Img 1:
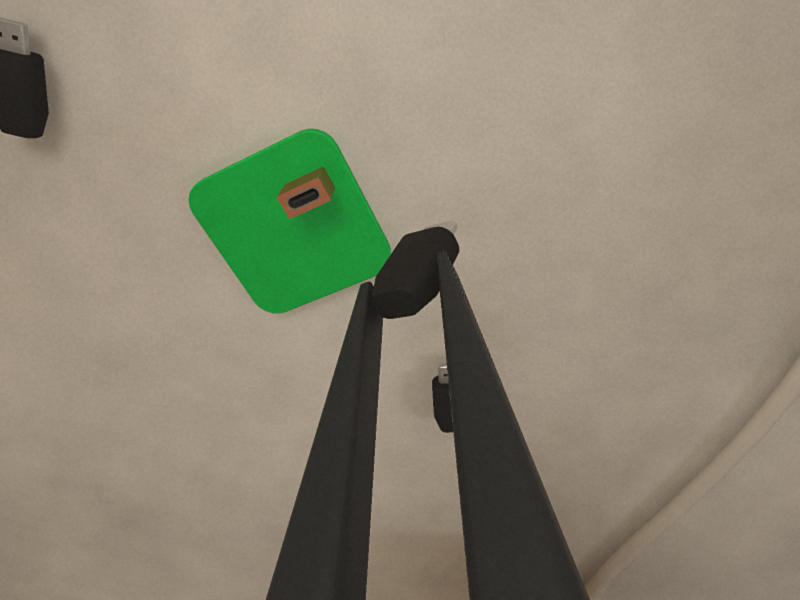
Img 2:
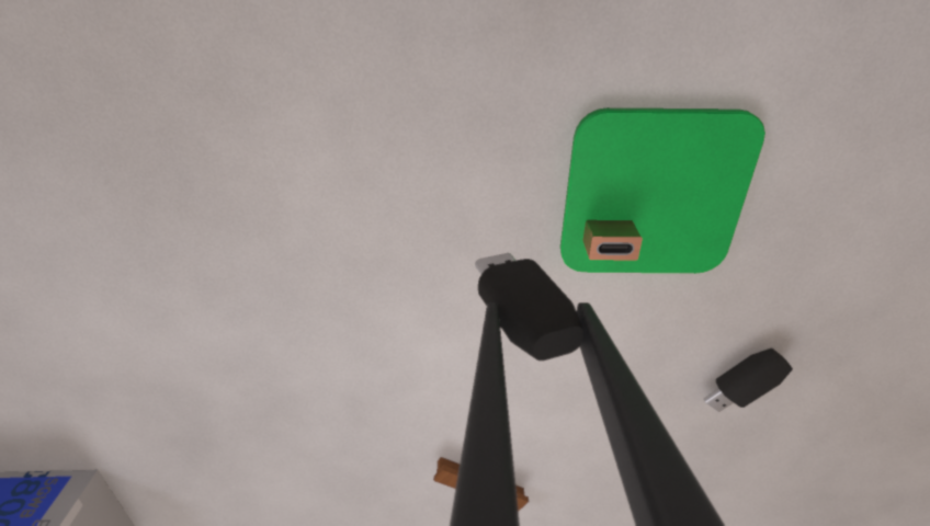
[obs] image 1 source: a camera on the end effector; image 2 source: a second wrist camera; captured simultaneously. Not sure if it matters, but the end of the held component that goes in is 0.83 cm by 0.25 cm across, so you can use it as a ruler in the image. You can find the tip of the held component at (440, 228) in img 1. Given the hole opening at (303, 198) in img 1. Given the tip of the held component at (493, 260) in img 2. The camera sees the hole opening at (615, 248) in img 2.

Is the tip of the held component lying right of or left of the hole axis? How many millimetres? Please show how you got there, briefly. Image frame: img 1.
Leading end at (440, 228), hole at (303, 198)
Gap along the axis ≈ 24.8 mm
Pushed straight in, it lands at (437, 188)
Its miss has a component of 128.7 px right
Scale that way ≈ 3.92 px/mm
Offset = 128.7 / 3.92 = 32.8 mm
=> 32.8 mm right
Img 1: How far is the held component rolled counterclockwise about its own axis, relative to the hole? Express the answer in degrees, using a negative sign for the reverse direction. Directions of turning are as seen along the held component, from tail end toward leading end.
0
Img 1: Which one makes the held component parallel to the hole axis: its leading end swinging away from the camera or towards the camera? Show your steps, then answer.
Leading end at (440, 228)
20 mm back along its center line: (408, 282)
If it were straight, that would be at (443, 272)
The difference has a component of 21.0 px away from the camera
At about 4.73 px/mm, that's 21.0 / 4.73 = 4.4 mm
Its tail end leans asin(4.4 / 20) = 13° that way, so its leading end points towards the camera
=> Away
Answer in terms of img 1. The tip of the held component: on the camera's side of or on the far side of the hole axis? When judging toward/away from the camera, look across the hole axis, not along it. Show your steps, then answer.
Img 1: leading end at (440, 228), hole at (303, 198)
Img 2: leading end at (493, 260), hole at (615, 248)
Let g be the gap along the axis, d the offset away from img 1's camera, and s the offset to the right in img 1
s ≈ 32.8 mm
In img 1 it looks -8.1 mm out along the axis: 0.4 g + 0.88 d - 0.25 s = -8.1
In img 2 it looks -7.5 mm out along the axis: 0.56 g - 0.32 d - 0.76 s = -7.5
Solving: g = 24.8 mm, d = -11.1 mm
=> Camera's side
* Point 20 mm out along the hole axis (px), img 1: (287, 230)
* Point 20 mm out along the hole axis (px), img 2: (636, 294)
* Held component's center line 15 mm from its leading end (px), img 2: (525, 301)
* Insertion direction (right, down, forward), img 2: [0.01, -0.54, 0.84]
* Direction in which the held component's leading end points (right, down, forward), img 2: [-0.35, -0.51, 0.78]
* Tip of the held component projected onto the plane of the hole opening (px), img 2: (489, 205)
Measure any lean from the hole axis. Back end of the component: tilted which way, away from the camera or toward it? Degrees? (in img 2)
Away from the camera, 7°
